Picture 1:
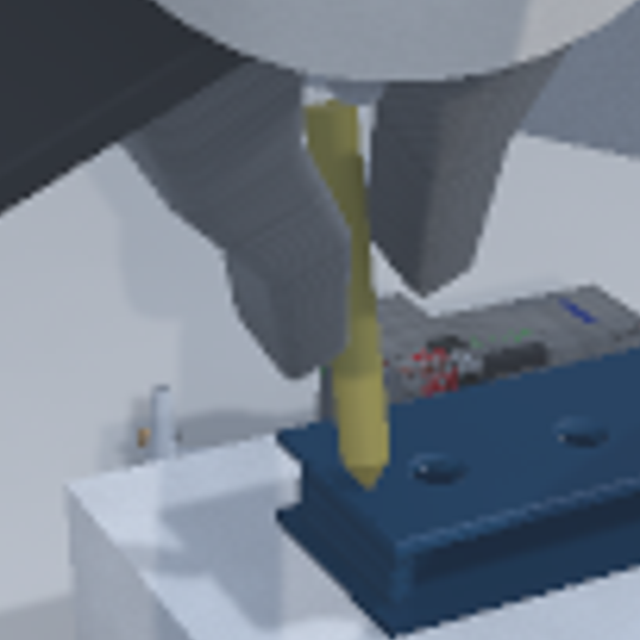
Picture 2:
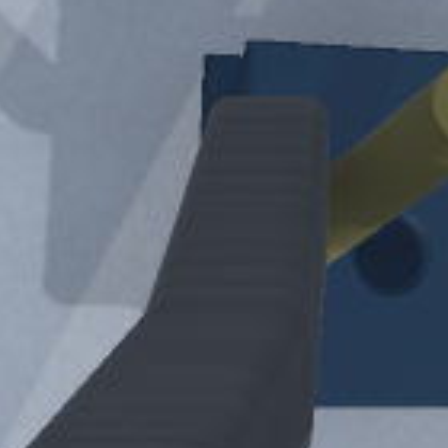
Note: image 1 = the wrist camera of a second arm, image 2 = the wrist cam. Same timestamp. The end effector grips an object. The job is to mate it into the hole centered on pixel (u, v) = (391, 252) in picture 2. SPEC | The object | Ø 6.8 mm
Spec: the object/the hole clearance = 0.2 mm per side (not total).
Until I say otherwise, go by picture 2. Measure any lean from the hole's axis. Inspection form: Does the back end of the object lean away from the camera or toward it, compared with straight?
The back end leans 2.3° toward the camera.

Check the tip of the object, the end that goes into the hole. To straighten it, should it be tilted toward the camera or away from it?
Toward the camera

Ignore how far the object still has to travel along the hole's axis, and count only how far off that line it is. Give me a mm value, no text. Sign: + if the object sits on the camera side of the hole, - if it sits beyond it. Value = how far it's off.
11.1

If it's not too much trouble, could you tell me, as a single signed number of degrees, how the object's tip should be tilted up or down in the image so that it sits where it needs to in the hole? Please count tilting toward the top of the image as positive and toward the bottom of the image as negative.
+11.0°

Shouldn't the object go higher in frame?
No
